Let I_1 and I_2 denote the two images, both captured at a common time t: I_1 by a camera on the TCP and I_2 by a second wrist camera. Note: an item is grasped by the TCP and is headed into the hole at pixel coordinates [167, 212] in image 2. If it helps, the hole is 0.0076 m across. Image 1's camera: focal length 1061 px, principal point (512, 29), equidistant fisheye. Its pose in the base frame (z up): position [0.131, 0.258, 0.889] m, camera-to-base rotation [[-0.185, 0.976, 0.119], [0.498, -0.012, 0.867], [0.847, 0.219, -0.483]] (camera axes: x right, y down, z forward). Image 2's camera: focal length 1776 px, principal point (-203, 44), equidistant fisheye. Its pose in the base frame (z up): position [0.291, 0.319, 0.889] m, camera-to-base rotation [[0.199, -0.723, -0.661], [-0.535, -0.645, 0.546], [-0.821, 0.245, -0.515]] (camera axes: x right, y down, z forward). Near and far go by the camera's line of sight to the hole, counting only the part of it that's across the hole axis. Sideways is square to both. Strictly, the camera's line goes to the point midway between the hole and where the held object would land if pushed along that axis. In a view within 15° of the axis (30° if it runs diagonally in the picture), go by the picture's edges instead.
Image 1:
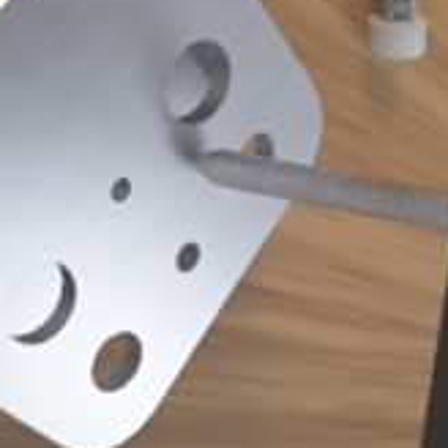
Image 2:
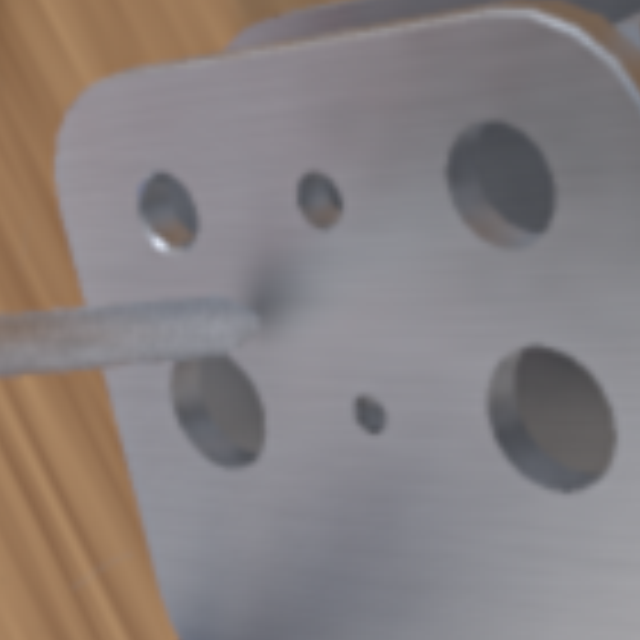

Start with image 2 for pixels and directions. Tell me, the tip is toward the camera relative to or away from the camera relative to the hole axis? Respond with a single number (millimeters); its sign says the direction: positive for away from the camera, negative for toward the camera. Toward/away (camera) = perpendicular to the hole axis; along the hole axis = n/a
-5

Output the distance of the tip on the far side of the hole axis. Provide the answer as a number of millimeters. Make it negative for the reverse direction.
-5

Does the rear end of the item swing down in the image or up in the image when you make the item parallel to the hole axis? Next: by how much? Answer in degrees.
down, 18°

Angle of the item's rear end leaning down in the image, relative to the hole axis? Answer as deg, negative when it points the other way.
-18

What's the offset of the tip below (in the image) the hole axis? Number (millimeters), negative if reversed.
13

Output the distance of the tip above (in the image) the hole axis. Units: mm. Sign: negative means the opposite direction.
-13

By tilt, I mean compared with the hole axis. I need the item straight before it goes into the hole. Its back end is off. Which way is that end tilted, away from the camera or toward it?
Away from the camera.

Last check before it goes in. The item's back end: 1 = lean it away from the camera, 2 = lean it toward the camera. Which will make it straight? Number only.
2

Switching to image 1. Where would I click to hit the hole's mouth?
(257, 156)

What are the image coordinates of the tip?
(198, 162)

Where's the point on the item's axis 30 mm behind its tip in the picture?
(389, 200)

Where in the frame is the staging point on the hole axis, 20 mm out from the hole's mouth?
(353, 195)

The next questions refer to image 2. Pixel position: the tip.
(252, 322)

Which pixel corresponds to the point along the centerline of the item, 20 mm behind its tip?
(51, 341)

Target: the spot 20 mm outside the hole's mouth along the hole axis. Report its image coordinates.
(8, 281)

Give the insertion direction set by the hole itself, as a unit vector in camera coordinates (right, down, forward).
[0.82, -0.25, 0.51]

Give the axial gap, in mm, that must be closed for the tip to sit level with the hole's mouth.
1 mm

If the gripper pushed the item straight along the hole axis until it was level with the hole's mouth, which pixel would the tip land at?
(256, 319)

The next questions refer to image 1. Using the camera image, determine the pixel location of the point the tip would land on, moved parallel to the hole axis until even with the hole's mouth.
(195, 161)
